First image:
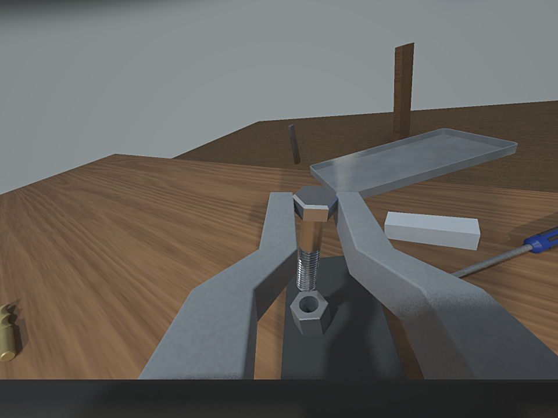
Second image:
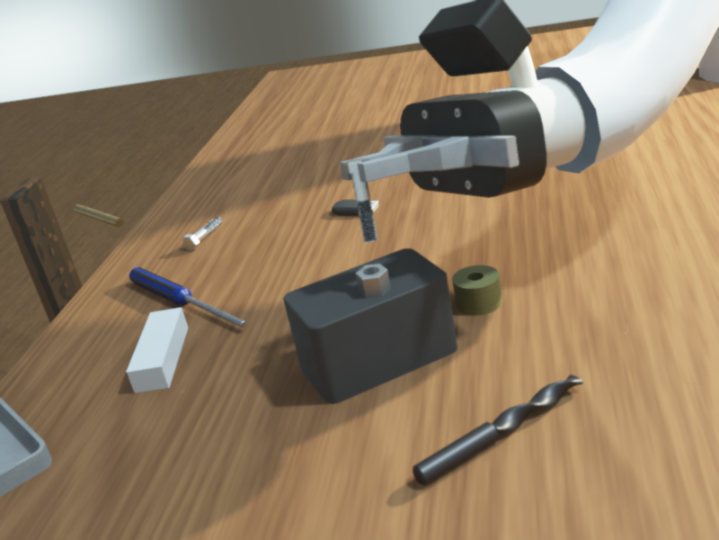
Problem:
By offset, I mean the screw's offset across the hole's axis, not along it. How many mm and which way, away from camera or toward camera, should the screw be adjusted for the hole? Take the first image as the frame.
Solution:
3.7 mm away from the camera.
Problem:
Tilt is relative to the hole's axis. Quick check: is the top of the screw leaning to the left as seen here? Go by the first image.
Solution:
No.
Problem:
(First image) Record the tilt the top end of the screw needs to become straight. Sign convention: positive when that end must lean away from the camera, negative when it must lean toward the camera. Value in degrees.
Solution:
7°
